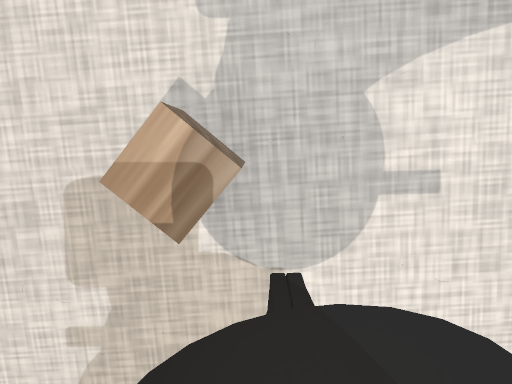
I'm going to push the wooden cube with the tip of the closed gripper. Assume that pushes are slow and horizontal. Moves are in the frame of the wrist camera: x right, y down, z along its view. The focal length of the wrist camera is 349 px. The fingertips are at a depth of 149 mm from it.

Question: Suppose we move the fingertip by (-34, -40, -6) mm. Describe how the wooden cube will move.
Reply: It slides along with almost no turn.

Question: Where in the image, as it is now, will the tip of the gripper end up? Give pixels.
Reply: (205, 191)

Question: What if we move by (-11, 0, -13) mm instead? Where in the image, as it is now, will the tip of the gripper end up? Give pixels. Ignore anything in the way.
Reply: (261, 294)

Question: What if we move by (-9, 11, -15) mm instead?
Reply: (266, 325)

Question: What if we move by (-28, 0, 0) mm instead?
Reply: (221, 285)

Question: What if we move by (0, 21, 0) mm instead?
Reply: (285, 335)
